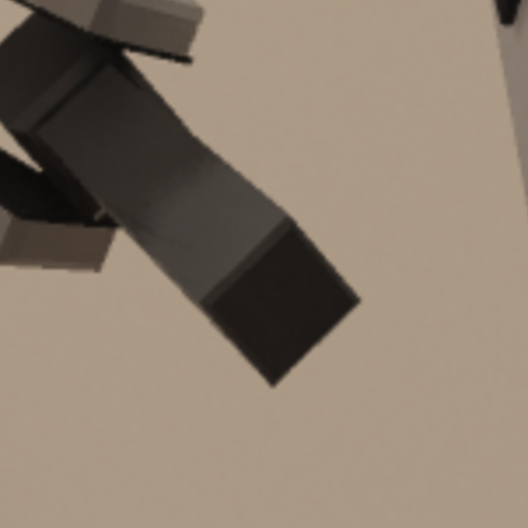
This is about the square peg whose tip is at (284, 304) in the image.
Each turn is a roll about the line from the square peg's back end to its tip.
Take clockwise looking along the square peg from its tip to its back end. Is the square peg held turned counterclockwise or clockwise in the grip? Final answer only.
clockwise
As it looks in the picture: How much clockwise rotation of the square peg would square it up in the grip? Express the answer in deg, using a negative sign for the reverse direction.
-26.6
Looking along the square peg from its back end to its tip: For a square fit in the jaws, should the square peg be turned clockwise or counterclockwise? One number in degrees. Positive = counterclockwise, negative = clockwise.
-26.6
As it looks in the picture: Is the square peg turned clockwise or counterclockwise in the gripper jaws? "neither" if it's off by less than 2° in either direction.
clockwise
